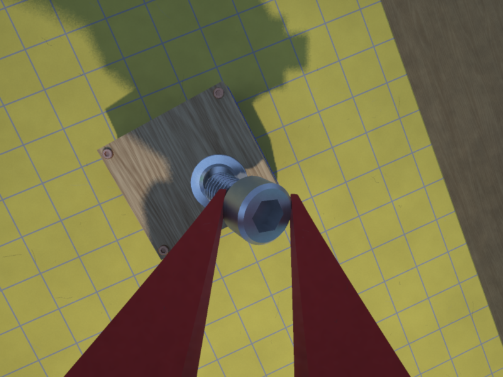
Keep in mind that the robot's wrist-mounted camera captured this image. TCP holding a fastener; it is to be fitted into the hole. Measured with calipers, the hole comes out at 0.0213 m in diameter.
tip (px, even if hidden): (219, 187)
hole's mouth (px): (219, 183)
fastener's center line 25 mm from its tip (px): (239, 199)
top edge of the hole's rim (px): (218, 166)
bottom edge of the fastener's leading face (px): (218, 202)
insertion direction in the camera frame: [0.03, -0.15, 0.99]
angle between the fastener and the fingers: 38.3°

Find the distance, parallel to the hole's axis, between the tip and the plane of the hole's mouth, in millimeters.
Hard to tell from nearly end-on: probably 0 to 20 mm. A look from the side would help.
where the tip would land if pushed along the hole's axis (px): (222, 184)
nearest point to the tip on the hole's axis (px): (216, 187)

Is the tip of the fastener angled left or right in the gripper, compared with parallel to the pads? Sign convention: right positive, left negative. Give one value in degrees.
-33.4

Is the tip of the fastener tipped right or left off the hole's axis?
left

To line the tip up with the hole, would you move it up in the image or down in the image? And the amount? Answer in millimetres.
up, 0.4 mm

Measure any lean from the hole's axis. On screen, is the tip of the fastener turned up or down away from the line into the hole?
up
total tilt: 33.7°
